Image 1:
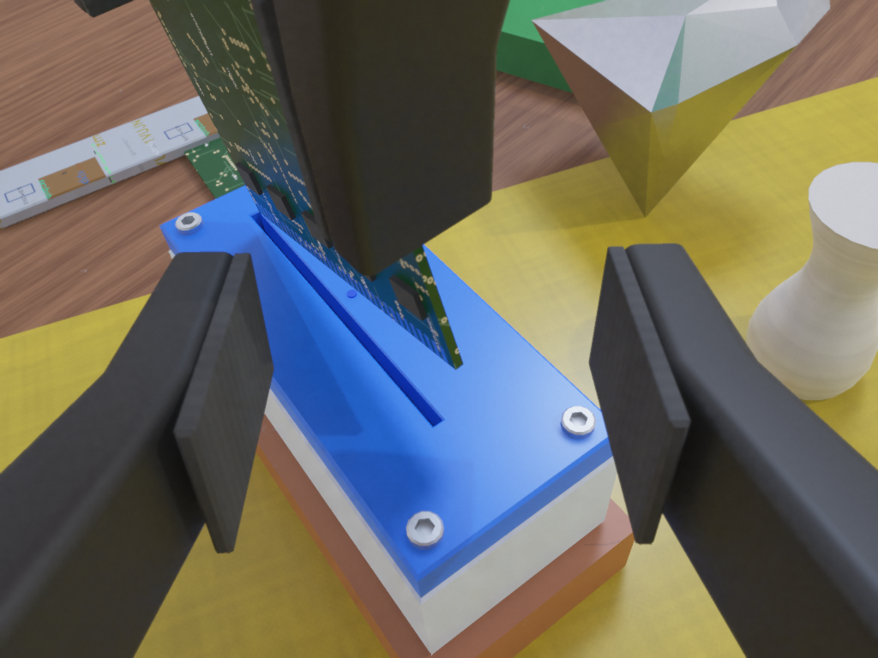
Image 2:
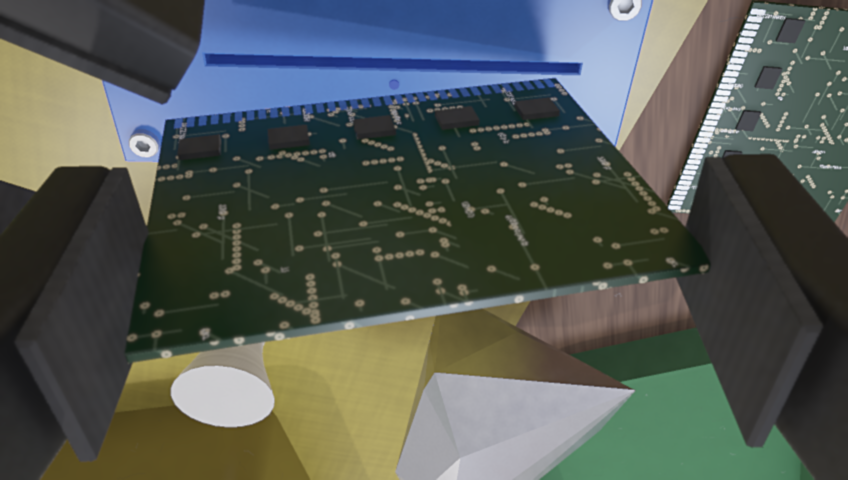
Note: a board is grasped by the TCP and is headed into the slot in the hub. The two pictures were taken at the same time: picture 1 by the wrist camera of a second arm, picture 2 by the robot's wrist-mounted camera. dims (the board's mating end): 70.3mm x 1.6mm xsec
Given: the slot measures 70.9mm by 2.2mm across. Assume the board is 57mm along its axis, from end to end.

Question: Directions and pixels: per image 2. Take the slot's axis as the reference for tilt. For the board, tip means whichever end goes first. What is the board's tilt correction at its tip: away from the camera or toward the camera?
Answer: The tip needs 6° toward the camera.
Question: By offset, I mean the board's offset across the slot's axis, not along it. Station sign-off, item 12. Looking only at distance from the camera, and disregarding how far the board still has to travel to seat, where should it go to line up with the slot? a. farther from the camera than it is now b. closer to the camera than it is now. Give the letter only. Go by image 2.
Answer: b
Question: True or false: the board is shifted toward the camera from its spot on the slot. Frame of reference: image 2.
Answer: False
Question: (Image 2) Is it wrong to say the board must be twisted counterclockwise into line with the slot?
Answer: Yes
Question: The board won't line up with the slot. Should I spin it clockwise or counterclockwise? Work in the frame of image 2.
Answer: Spin it 3° clockwise.
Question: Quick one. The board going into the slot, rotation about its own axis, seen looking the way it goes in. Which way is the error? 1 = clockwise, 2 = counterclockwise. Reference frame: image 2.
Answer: 2
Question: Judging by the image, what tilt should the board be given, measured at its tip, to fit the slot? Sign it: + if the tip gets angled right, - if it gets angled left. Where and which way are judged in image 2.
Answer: 10°
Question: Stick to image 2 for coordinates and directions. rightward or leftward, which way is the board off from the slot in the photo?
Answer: leftward
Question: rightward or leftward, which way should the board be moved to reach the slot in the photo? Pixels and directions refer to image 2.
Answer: rightward
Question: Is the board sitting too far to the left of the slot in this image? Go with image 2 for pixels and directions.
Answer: Yes
